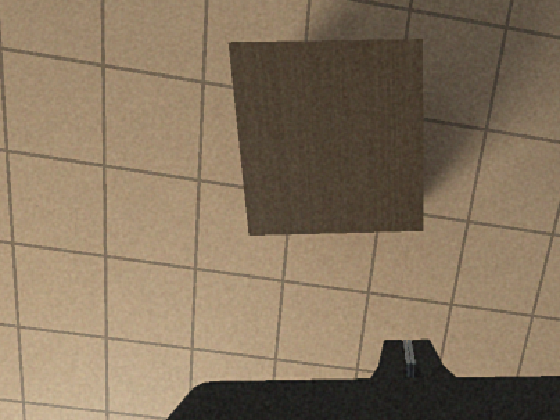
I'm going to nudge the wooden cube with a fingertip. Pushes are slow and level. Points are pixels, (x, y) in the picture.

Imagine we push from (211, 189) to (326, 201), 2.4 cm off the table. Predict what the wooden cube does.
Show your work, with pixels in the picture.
In the picture, it goes mostly right.
The center of mass is at (339, 146).
The push's line passes below the center of mass.
Pushing right, below the center of mass, turns it counterclockwise.
Answer: It slides, and turns counterclockwise by about 35° (seen from above).
